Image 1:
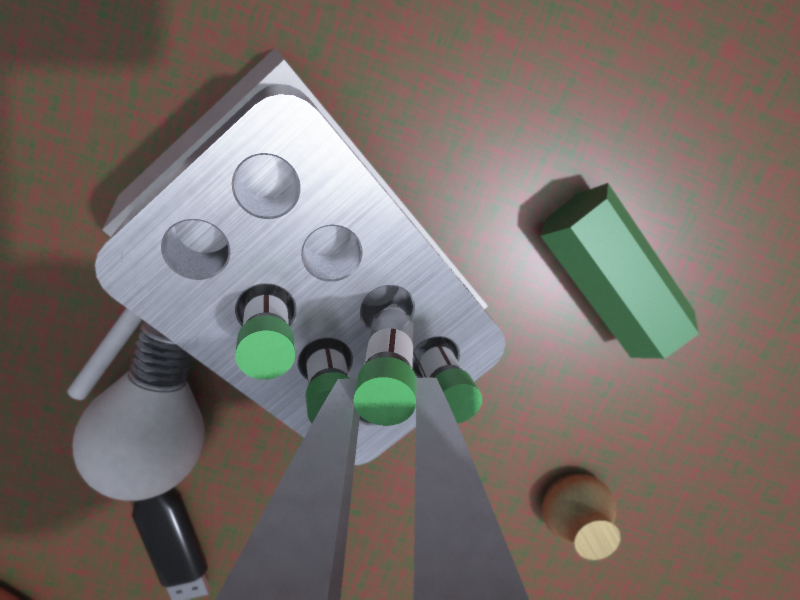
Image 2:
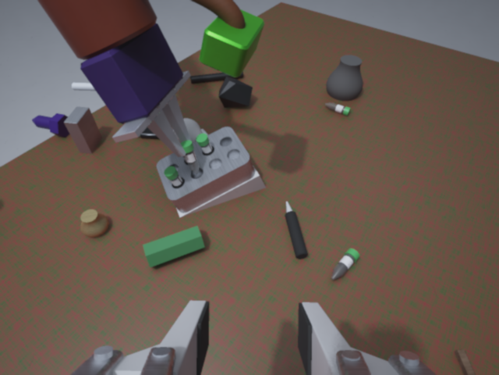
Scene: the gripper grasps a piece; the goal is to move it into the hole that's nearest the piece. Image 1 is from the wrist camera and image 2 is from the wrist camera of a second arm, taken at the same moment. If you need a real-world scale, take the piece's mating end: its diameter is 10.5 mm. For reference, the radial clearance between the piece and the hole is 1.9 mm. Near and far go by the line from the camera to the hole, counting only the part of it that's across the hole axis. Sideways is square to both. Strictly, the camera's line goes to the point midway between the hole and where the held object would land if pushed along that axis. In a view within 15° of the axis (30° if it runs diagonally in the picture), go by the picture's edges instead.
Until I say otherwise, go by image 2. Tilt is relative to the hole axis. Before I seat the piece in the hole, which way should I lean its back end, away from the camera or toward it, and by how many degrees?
Toward the camera, by 13 degrees.
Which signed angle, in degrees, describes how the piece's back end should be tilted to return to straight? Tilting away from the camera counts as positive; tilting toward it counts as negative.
-13°
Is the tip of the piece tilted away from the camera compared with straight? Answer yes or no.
no
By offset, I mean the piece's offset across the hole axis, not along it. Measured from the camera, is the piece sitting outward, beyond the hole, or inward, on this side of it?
Inward
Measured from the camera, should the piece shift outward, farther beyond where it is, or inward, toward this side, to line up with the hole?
Outward
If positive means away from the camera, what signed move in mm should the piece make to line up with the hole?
+2 mm
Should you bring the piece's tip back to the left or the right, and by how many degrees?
The right, 9°
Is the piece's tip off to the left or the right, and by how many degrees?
The left, 9°
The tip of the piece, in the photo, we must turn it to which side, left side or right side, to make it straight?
right
